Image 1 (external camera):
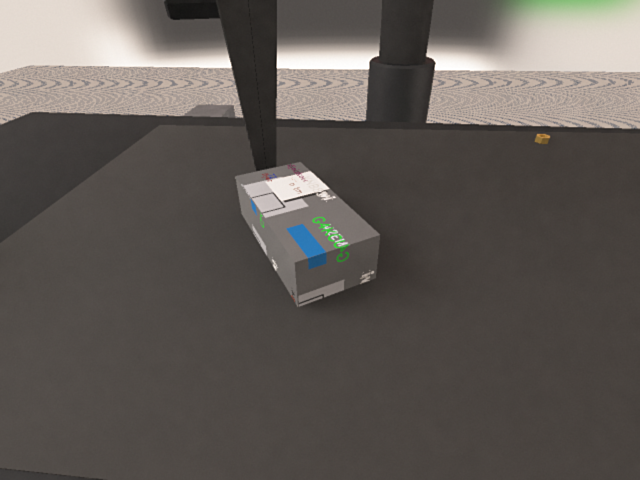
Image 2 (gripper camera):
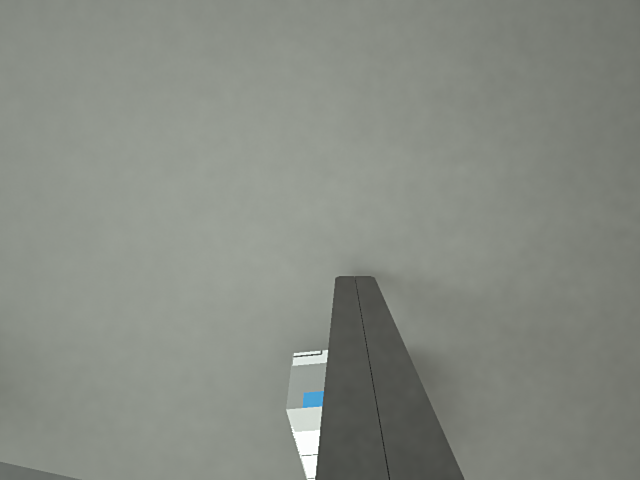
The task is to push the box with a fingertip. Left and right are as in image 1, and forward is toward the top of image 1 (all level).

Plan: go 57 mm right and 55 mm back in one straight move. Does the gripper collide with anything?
Yes.
